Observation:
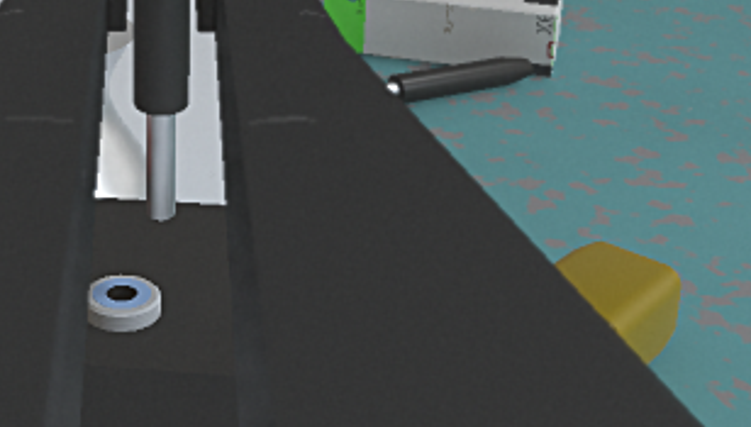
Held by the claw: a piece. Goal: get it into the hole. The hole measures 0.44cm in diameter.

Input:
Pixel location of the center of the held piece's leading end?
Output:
(160,215)
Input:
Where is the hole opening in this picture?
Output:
(121,293)
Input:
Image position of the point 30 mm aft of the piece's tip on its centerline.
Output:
(161,19)
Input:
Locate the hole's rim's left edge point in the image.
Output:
(106,293)
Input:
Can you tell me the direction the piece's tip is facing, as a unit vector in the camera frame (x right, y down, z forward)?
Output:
[-0.01, 0.91, 0.41]
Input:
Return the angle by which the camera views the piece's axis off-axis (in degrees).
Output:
54 degrees
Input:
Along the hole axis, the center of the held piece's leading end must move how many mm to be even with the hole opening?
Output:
11.7 mm
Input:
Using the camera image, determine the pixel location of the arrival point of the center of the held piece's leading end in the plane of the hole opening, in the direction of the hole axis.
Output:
(159,291)
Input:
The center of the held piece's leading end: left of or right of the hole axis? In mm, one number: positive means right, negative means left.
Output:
5.2
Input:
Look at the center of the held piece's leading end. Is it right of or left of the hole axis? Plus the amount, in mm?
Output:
Right, 5.2 mm
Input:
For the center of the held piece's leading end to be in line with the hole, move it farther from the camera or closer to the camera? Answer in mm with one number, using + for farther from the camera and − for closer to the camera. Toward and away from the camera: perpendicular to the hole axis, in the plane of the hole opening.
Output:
-0.5
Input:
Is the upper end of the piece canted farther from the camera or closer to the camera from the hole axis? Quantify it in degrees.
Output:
Closer, 9 degrees
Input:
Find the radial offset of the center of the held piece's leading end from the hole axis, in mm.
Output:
5.3 mm
